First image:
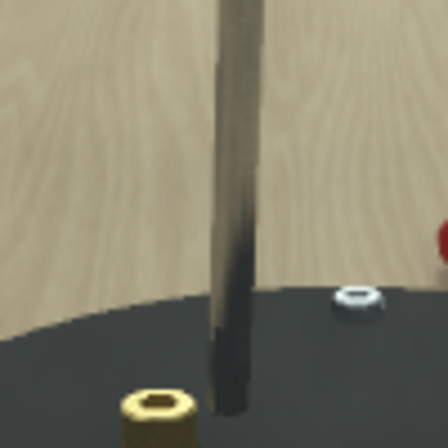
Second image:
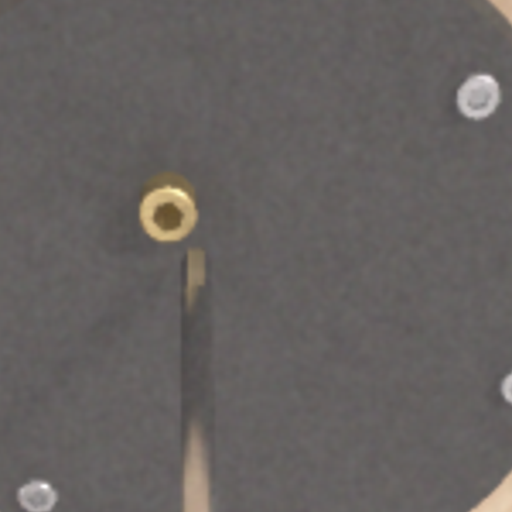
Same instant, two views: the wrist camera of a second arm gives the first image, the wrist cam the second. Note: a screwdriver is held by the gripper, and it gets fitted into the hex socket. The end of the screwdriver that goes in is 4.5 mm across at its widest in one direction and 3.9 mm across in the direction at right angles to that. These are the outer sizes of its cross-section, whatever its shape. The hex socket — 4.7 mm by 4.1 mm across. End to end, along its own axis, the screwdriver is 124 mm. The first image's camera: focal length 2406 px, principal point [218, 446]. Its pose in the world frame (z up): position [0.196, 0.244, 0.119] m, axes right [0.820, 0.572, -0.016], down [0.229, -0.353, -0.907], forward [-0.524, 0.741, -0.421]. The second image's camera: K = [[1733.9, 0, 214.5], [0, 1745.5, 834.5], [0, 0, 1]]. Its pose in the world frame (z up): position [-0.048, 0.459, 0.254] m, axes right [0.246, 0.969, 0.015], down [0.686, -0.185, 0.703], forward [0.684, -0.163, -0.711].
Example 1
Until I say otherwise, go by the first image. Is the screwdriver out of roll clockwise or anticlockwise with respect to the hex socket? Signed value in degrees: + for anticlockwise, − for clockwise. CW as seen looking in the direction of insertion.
-14

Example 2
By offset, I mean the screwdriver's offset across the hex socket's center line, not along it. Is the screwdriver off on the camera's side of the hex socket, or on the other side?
the camera's side

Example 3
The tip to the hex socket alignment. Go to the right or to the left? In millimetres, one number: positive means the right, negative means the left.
-7.2

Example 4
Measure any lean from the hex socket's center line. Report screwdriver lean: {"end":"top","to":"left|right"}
{"end":"top","to":"right"}

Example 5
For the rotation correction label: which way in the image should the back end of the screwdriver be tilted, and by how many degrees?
Left, 2°

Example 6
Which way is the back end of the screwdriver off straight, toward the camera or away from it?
Toward the camera, by 3°.

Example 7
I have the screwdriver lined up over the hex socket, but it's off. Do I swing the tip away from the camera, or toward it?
Toward the camera.
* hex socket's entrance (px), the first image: [158, 402]
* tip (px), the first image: [228, 408]
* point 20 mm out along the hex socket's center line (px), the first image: [153, 221]
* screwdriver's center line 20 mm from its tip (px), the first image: [233, 229]
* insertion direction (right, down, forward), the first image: [0.02, 0.91, 0.42]
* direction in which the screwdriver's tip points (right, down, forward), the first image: [-0.03, 0.88, 0.47]
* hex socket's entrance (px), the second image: [167, 216]
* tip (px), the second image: [196, 260]
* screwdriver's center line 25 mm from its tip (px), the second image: [197, 360]
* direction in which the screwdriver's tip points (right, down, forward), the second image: [-0.01, -0.75, 0.66]
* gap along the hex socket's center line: 0.3 mm
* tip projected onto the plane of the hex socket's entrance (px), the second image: [196, 259]
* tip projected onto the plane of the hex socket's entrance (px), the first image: [228, 410]
